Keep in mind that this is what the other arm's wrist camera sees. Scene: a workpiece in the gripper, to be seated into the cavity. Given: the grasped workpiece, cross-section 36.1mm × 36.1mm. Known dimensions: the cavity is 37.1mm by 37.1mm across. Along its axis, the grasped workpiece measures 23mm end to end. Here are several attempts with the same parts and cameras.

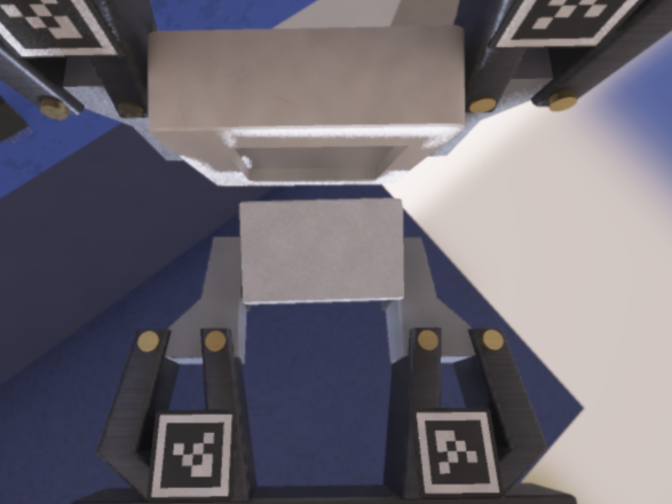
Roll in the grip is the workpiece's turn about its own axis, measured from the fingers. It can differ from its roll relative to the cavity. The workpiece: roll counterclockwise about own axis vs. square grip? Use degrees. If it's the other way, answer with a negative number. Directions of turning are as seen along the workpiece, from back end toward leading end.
0
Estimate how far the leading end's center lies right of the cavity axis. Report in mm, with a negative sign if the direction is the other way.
0.5
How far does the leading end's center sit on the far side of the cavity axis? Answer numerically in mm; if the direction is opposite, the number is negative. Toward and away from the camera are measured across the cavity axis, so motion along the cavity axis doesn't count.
8.3
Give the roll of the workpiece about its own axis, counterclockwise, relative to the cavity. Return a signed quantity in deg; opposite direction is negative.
-3
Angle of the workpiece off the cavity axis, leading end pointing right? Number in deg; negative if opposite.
-1
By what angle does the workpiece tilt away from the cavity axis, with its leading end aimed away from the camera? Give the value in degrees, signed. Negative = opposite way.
-2
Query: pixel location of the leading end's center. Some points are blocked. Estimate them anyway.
[315, 205]
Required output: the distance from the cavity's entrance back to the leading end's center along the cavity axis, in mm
8.7 mm

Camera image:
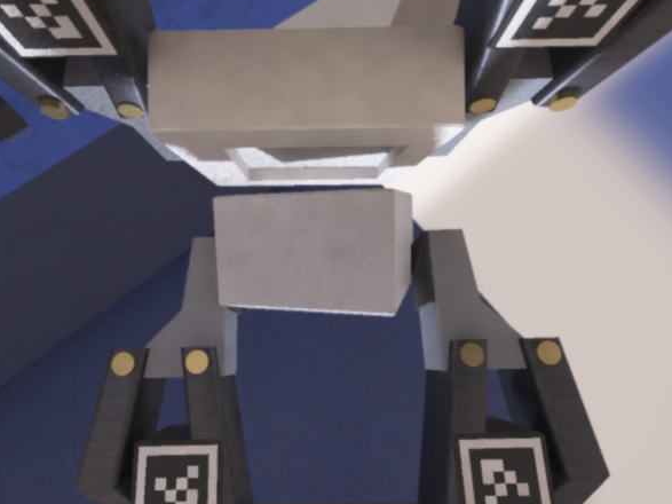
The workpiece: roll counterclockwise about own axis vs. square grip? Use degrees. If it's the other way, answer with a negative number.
19
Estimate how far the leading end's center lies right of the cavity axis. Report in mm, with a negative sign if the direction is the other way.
2.4
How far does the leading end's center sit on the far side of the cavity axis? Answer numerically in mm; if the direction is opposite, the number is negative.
-6.5
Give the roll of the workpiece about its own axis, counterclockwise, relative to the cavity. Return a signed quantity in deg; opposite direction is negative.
19
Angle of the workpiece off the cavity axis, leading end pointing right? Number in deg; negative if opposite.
-1
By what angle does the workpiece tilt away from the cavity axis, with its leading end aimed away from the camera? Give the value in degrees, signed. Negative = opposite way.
-6
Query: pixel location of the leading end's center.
[323, 194]
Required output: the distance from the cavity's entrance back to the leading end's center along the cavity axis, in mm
7.8 mm

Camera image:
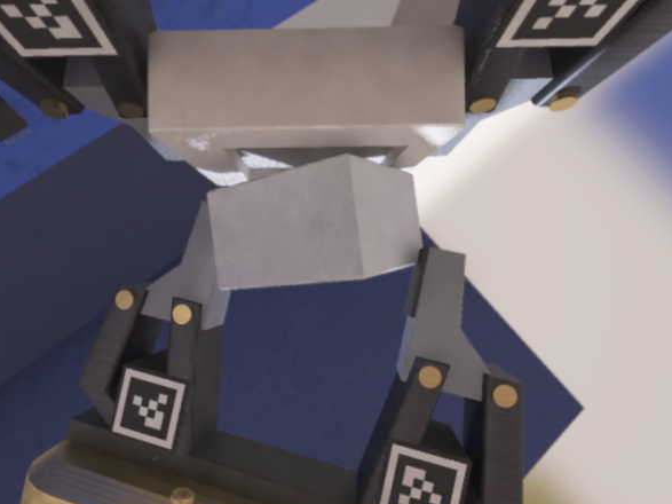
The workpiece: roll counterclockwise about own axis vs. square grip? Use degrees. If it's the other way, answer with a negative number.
24
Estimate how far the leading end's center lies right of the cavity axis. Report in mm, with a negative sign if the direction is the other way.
0.3
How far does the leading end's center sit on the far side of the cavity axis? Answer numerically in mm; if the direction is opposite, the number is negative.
-2.2
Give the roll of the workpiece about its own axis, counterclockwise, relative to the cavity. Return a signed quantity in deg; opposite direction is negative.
33
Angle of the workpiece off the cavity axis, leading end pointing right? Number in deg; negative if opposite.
-7
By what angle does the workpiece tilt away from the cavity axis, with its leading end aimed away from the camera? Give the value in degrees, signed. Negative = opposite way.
0
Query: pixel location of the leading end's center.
[315, 181]
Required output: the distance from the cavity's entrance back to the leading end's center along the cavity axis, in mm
4.0 mm

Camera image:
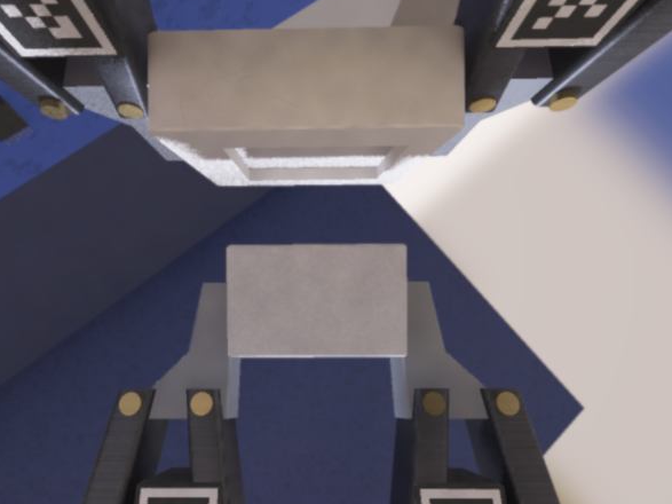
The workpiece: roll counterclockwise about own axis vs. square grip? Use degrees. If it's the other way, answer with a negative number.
0
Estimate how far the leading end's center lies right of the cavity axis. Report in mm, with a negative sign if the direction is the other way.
0.0
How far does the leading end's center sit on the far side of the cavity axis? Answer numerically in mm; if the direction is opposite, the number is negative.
0.0
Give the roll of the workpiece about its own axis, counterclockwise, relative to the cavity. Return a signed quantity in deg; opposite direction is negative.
0
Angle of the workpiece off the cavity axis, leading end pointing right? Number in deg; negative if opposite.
0
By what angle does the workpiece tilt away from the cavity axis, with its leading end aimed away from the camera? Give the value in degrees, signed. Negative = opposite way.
0
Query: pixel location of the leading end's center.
[314, 245]
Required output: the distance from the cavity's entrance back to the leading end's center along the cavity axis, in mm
19.4 mm

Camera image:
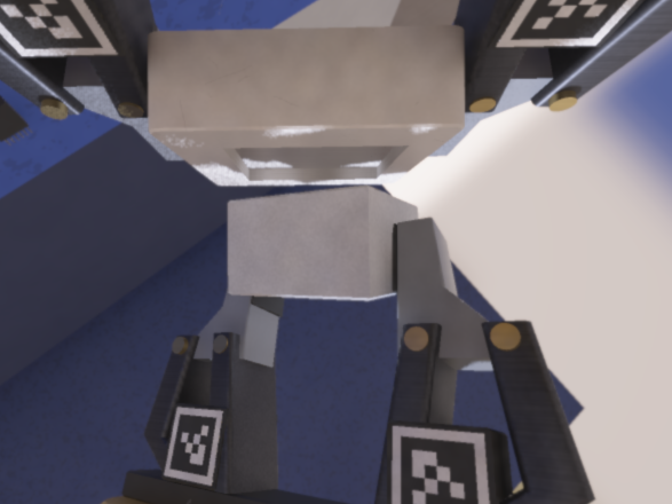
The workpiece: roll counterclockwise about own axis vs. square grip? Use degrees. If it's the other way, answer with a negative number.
0
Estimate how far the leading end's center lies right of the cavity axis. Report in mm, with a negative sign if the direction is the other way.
3.6
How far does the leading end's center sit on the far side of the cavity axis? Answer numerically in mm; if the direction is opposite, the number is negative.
4.9
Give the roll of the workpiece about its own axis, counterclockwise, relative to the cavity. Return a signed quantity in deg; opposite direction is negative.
30
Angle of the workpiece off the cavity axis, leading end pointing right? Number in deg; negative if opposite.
0
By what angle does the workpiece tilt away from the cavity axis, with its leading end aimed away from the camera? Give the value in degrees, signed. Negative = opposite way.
2
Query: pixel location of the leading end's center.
[328, 203]
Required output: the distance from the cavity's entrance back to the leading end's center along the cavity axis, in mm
8.4 mm

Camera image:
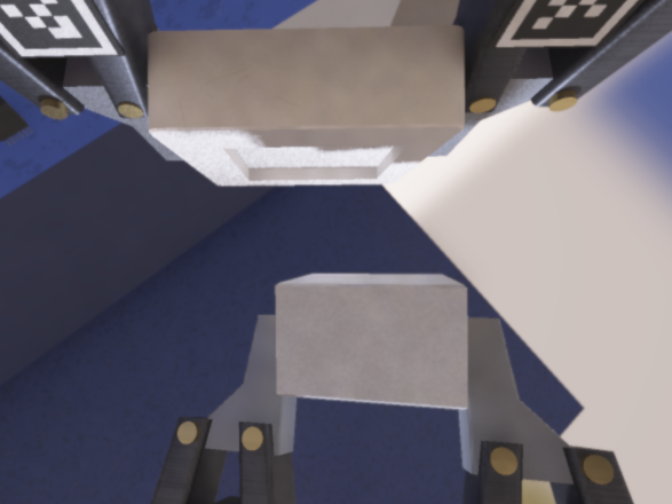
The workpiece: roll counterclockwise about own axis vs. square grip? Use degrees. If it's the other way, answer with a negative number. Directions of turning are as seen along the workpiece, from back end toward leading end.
0
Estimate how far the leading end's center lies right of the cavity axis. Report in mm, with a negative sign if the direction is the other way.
13.6
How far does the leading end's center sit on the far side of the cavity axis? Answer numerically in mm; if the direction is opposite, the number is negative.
-3.1
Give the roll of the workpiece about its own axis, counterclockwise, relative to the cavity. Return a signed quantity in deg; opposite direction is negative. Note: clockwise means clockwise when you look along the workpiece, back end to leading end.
12
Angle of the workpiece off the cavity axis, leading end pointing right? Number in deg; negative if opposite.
0
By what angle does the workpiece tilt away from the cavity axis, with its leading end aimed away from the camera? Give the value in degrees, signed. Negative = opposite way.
0
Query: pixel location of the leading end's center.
[371, 278]
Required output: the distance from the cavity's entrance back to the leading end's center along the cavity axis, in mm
27.1 mm

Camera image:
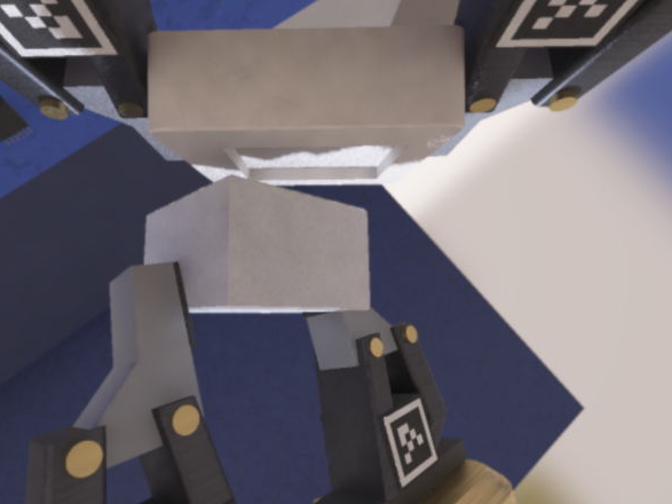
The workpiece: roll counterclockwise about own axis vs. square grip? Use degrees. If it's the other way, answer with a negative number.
-1
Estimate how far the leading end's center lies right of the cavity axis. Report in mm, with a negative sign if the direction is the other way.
-14.0
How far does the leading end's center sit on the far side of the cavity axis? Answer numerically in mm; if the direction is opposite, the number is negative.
-5.7
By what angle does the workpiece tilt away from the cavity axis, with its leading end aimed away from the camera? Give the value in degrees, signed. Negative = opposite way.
9
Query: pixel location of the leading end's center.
[255, 211]
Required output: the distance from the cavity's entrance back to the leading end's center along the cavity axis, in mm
11.5 mm

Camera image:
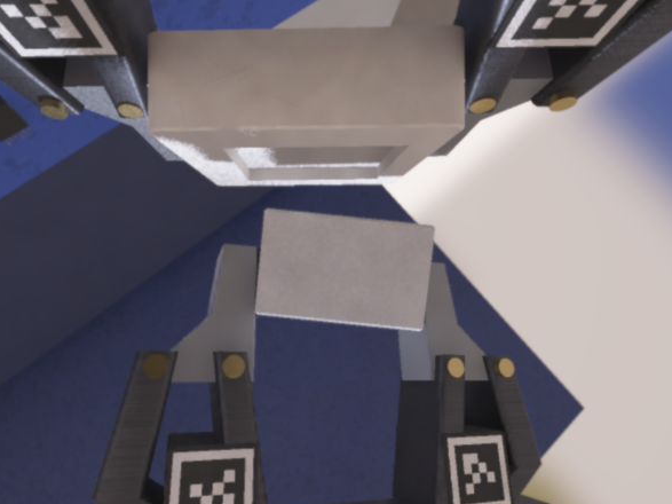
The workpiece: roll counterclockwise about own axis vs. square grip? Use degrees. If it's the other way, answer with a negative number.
17
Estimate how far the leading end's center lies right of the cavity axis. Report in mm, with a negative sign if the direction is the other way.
6.9
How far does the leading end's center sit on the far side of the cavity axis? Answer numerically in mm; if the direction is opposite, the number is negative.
4.6
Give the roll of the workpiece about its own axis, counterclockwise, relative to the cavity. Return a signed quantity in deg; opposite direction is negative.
-1
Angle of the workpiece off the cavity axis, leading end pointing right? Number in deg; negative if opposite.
7
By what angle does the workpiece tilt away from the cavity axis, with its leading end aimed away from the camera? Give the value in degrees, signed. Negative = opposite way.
-2
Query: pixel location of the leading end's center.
[341, 219]
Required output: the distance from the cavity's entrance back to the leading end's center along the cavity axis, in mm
12.7 mm
